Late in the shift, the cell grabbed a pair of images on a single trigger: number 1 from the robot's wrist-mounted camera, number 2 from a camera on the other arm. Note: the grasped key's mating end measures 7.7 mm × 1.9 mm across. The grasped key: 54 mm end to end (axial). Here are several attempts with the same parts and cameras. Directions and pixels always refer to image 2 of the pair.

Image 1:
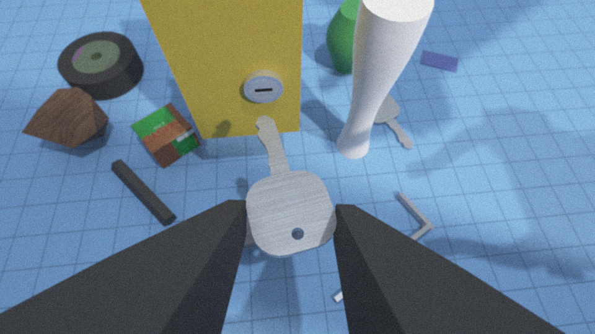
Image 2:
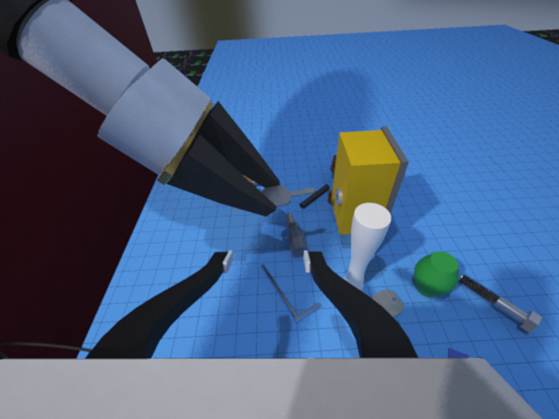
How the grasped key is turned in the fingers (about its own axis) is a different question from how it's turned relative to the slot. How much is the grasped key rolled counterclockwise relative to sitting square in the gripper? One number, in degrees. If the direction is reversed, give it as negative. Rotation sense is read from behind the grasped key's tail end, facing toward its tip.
0.3
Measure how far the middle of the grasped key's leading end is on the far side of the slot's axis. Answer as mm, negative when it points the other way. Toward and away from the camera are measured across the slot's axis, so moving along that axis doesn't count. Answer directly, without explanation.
-6.6
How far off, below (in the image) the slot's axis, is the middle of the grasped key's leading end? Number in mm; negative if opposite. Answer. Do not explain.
-8.3
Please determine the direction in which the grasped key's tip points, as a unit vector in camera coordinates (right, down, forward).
[0.97, -0.17, 0.14]

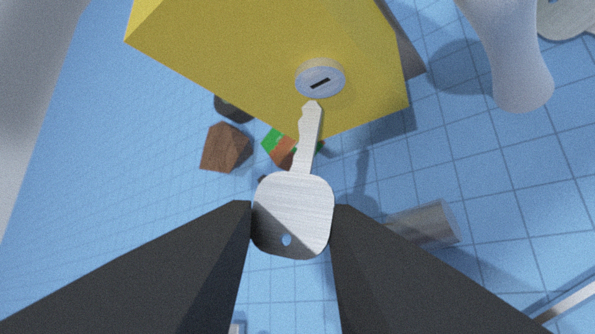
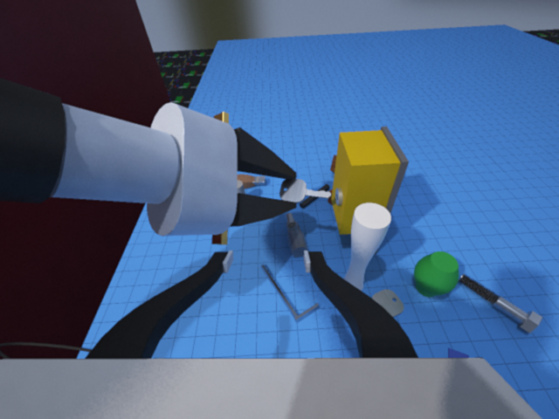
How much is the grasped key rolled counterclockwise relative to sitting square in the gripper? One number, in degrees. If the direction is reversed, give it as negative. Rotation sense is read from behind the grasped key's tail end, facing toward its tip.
18.2
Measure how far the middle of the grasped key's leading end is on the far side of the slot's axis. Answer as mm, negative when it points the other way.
3.2
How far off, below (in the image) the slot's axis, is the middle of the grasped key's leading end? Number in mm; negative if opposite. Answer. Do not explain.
-2.2
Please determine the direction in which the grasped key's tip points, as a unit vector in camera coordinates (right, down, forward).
[0.97, 0.13, -0.20]

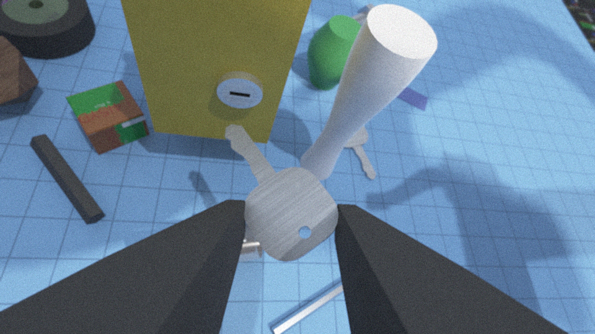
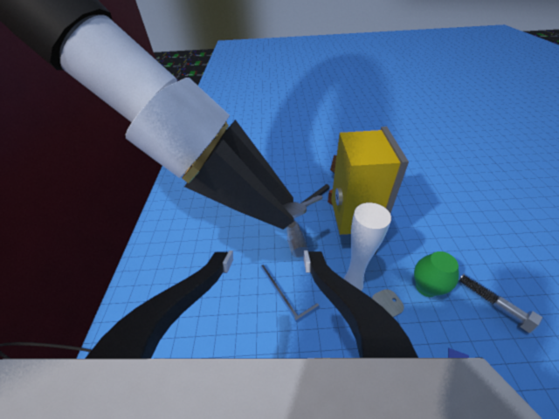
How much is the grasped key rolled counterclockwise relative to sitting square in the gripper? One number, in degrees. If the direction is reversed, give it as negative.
9.4
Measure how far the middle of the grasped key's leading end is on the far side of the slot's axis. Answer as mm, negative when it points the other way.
2.7
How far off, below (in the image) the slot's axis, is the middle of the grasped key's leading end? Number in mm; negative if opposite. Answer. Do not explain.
-1.3
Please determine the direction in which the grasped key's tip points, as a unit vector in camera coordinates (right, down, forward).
[0.81, -0.36, 0.46]

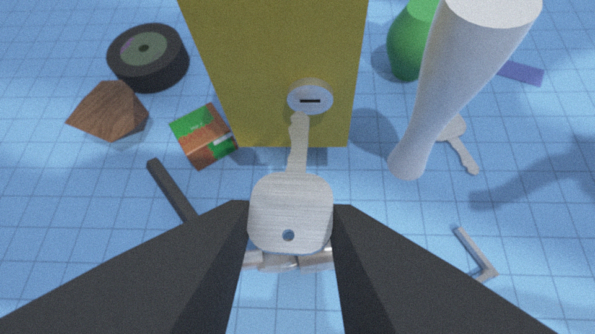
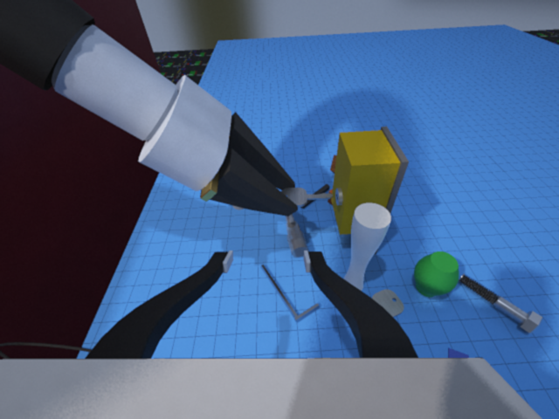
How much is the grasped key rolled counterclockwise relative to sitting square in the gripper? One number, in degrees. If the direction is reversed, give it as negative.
5.6
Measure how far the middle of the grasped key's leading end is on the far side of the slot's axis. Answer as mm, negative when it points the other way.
4.0
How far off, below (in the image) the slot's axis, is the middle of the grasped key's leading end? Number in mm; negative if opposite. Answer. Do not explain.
-1.3
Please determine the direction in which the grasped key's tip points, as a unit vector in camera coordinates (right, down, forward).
[1.00, -0.03, -0.03]

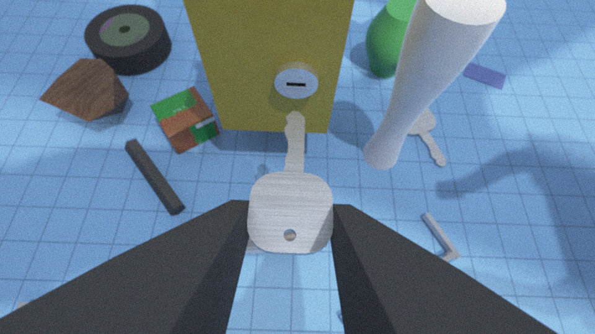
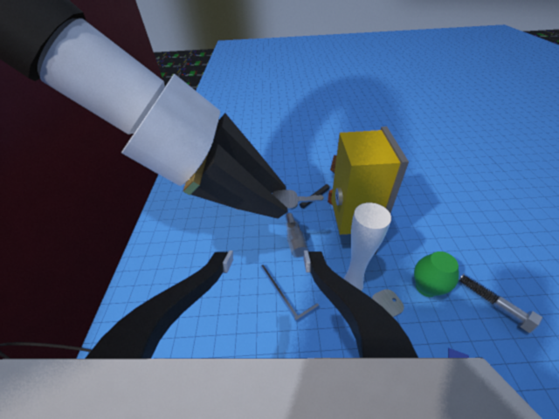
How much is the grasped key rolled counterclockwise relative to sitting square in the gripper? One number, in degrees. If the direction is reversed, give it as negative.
0.0
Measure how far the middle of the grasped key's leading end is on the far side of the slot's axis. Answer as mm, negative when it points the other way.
0.0
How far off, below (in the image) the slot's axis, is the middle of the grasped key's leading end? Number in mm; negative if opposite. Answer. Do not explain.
0.0
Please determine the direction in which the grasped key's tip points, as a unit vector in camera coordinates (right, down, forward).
[1.00, -0.06, 0.00]

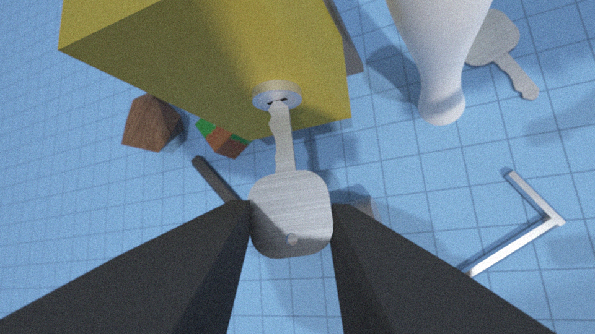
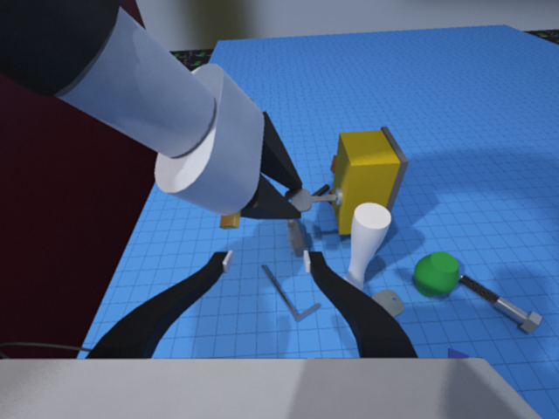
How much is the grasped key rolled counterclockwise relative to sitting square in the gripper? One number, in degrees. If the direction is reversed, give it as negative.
12.5
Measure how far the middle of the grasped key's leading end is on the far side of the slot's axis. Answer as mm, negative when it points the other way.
0.0
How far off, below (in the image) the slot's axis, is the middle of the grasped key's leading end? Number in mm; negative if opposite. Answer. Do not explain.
0.0
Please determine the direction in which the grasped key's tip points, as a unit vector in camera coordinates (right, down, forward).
[1.00, -0.09, 0.04]
